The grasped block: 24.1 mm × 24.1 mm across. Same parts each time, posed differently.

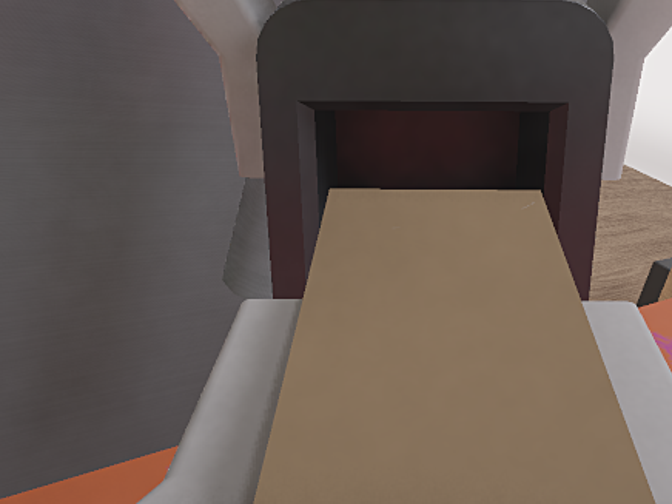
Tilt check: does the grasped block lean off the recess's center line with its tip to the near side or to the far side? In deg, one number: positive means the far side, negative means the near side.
0
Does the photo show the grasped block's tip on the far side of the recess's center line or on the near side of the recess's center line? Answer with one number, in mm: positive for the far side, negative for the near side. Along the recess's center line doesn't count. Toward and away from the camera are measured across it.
0.0
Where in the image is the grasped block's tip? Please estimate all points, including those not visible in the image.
[433, 276]
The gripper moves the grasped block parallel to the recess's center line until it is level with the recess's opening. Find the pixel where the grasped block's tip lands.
[430, 222]
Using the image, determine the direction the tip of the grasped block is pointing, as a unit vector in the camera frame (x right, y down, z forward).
[0.01, -0.35, 0.94]

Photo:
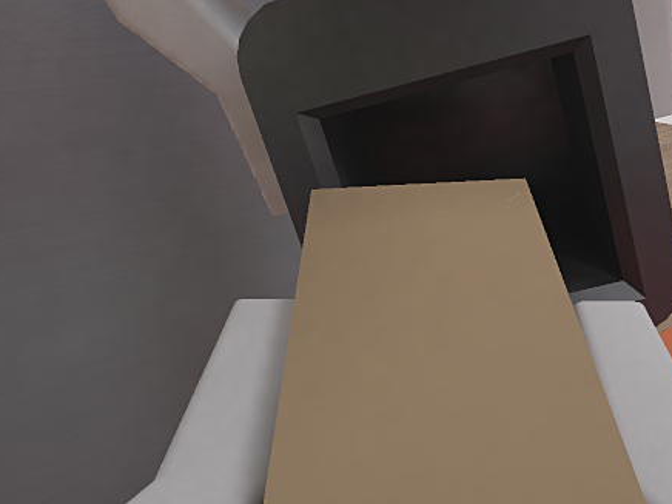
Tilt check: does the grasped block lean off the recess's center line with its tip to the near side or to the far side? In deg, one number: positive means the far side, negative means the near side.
-7
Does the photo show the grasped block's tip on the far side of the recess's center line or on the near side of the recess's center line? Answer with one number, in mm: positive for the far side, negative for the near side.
5.2
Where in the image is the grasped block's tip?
[421, 267]
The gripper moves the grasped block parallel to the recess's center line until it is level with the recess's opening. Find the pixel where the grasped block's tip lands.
[421, 251]
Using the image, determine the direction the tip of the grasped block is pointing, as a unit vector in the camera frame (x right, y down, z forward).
[-0.04, -0.42, 0.91]

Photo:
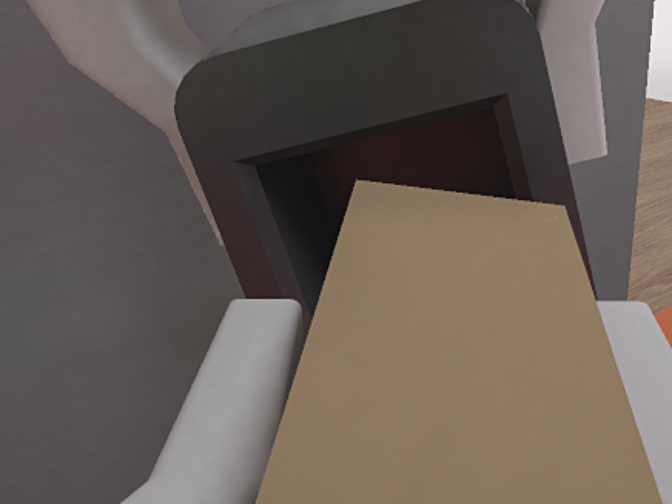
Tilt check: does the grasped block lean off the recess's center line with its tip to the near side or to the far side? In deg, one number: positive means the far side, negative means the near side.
1
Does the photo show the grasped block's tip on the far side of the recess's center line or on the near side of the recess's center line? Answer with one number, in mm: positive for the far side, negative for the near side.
-0.2
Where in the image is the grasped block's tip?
[446, 279]
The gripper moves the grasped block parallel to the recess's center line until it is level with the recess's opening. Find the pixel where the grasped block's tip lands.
[445, 250]
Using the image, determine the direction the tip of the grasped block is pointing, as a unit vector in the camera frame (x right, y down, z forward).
[0.06, -0.32, 0.94]

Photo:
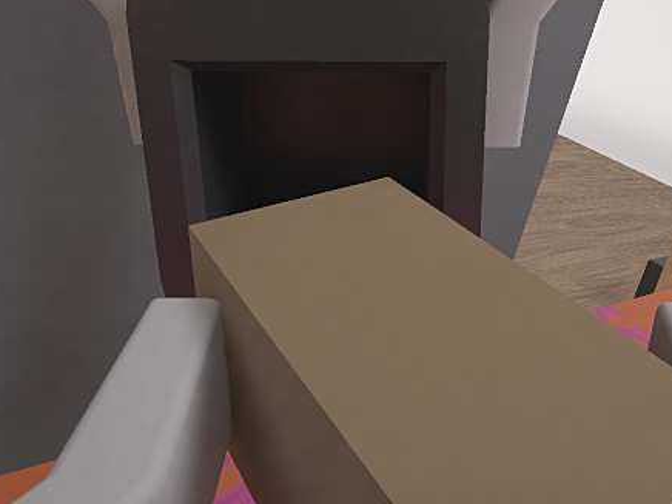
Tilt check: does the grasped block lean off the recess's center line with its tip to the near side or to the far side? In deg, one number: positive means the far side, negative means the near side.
11
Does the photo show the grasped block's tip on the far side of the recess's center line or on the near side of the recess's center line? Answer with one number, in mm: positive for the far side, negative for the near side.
5.5
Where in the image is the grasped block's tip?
[297, 289]
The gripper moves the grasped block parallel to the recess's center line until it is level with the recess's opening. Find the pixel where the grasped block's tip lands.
[314, 223]
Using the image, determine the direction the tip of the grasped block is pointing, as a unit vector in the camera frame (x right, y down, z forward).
[-0.53, -0.28, 0.80]

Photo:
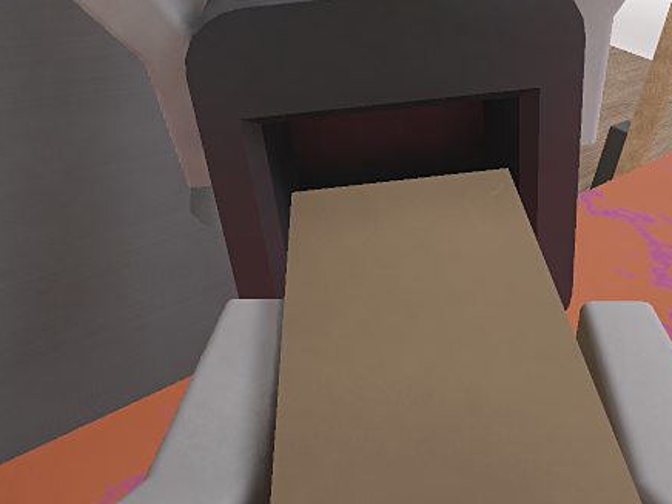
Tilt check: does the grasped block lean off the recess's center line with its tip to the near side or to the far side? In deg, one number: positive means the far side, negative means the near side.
0
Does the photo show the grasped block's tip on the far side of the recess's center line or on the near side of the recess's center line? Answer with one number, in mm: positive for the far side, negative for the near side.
-0.4
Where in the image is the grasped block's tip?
[407, 259]
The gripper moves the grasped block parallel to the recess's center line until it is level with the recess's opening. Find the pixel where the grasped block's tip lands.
[402, 222]
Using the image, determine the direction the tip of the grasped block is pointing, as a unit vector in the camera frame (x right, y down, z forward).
[-0.10, -0.48, 0.87]

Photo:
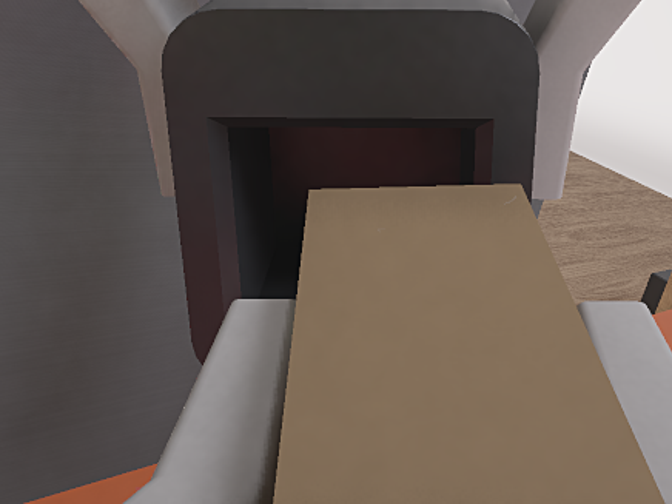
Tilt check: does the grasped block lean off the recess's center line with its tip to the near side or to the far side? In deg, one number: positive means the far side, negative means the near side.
-3
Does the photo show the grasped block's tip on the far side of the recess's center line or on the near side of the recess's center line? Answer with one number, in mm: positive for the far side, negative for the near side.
-1.4
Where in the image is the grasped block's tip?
[414, 271]
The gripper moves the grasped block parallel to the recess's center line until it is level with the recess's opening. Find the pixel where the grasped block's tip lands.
[414, 240]
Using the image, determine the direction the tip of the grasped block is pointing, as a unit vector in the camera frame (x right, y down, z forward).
[-0.07, -0.39, 0.92]
